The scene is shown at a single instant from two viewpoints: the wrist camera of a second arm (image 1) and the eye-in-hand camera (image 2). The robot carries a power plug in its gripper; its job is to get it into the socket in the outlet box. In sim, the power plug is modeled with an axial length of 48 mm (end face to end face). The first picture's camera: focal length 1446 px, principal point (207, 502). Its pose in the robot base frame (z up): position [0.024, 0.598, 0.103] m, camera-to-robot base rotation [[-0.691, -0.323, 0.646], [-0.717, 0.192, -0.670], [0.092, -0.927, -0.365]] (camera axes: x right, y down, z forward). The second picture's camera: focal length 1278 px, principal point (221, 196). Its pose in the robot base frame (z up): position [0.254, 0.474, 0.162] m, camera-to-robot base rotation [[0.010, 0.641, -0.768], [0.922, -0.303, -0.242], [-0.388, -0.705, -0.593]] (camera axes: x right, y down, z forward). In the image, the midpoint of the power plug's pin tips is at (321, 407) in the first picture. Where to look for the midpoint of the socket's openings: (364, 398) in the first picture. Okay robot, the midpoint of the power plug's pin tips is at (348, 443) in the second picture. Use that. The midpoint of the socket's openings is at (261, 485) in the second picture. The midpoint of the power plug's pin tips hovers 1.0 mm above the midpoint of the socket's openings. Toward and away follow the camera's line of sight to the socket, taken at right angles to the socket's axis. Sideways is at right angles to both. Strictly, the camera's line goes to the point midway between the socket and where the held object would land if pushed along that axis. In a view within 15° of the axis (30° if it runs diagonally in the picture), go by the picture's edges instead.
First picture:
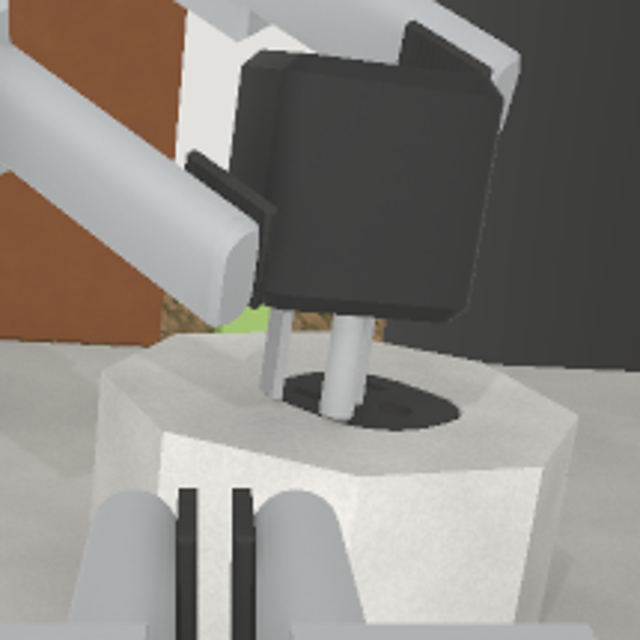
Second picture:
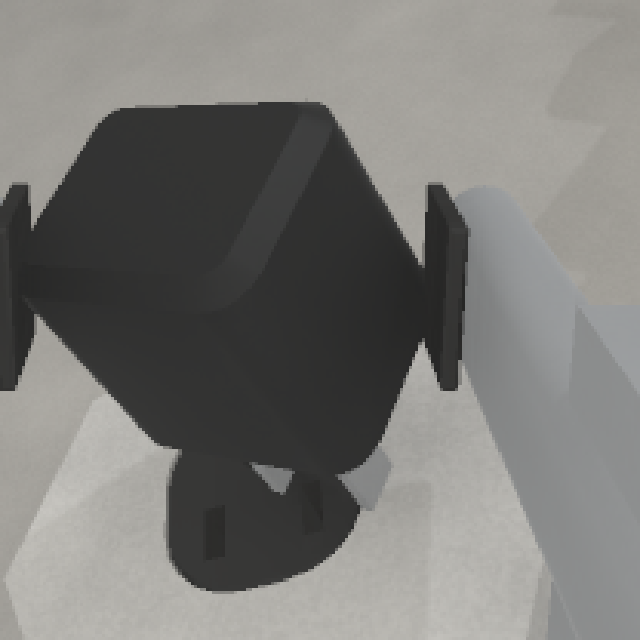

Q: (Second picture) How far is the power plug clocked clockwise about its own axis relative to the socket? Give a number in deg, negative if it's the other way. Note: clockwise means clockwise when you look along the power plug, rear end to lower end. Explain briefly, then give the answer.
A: Across its lower end, its midline runs from (324, 502) to (372, 388)
Matched to the socket, that would run from (355, 500) to (342, 391)
So it's rolled about 29° clockwise
Final answer: 29

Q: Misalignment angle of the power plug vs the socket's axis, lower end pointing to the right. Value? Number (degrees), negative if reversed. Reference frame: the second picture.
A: 5
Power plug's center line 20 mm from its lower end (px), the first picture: (341, 270)
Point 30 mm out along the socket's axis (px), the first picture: (391, 201)
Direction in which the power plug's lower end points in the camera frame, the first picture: [-0.12, 0.95, 0.29]
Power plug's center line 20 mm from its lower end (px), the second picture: (278, 349)
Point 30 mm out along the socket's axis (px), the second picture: (160, 330)
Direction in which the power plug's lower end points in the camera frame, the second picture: [0.46, 0.65, 0.60]
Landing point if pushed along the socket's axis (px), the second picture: (351, 448)
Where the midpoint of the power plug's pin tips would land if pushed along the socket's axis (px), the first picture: (320, 414)
